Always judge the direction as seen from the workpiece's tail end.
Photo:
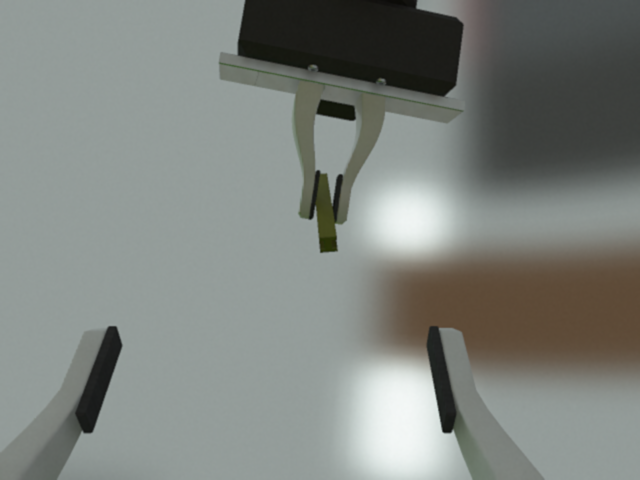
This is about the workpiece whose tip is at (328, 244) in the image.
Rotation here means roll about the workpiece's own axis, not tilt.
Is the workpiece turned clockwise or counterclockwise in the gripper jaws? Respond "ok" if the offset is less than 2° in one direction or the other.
clockwise
